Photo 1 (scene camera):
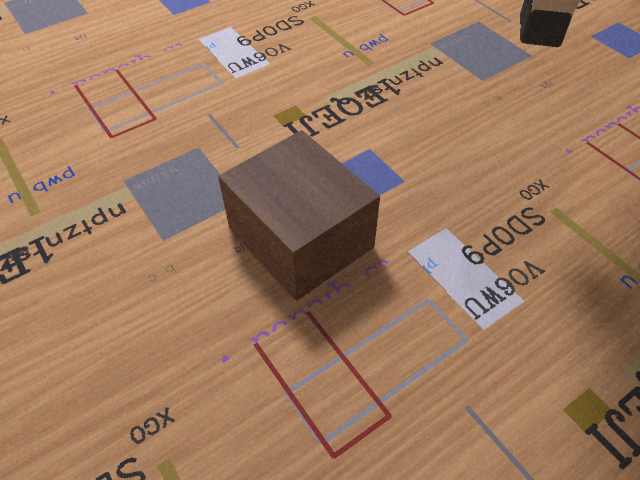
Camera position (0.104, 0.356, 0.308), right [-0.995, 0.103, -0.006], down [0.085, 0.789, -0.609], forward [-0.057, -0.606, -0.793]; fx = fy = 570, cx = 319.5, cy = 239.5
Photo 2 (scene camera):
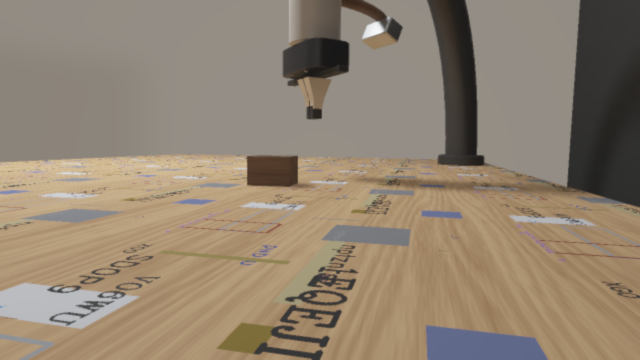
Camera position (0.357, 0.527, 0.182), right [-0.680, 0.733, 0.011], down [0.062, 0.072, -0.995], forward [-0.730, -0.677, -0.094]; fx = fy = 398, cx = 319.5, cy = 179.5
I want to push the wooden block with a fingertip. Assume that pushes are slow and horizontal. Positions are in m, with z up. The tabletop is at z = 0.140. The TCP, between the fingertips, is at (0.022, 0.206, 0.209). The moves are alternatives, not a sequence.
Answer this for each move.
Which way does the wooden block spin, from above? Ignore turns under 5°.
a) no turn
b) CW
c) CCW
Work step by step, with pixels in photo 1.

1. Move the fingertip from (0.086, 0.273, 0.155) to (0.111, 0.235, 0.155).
Center of mass: (299, 213)
Path: (353, 327) to (265, 236)
Looking along the push, its line passes 0.016 m left of the center of mass.
Pushing on the left turns it clockwise.
Answer: b

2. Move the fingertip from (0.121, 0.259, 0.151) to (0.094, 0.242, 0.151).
Center of mass: (299, 213)
Path: (237, 306) to (316, 254)
Looking along the push, its line passes 0.016 m right of the center of mass.
Pushing on the right turns it counterclockwise.
Answer: c

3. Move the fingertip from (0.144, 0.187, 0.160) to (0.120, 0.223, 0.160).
Center of mass: (299, 213)
Path: (173, 137) to (236, 201)
Looking along the push, its line passes 0.017 m right of the center of mass.
Pushing on the right turns it counterclockwise.
Answer: c

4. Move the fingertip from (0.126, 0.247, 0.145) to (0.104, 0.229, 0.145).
Center of mass: (299, 213)
Path: (224, 285) to (286, 239)
The line of the push goes through the center of mass.
That leaves almost no lever to turn it.
Answer: a

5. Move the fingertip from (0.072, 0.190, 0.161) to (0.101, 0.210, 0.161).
Center of mass: (299, 213)
Path: (361, 126) to (288, 169)
Looking along the push, its line passes 0.014 m right of the center of mass.
Pushing on the right turns it counterclockwise.
Answer: c

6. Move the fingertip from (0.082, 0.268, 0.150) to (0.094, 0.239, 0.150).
Center of mass: (299, 213)
Path: (362, 322) to (317, 250)
The line of the push goes through the center of mass.
That leaves almost no lever to turn it.
Answer: a
